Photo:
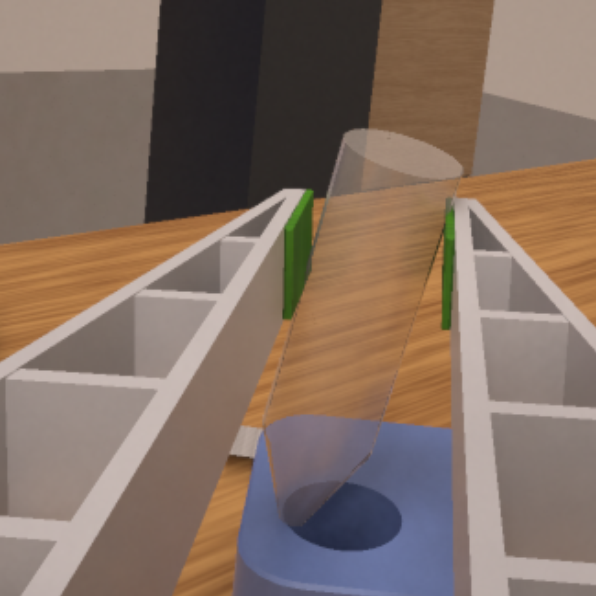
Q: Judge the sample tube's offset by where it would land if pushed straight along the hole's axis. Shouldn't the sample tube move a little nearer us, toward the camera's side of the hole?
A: No

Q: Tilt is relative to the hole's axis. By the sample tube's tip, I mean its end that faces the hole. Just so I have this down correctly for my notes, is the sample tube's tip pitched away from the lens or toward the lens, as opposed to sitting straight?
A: Away

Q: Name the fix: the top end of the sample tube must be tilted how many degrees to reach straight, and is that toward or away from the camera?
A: 5 degrees away from the camera

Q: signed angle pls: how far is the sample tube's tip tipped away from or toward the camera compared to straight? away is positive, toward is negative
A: +5°

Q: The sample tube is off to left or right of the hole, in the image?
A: Left

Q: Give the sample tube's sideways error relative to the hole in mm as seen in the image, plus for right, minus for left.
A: -7.6 mm

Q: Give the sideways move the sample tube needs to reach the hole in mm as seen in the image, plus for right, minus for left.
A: +7.6 mm

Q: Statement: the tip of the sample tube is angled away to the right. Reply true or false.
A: false
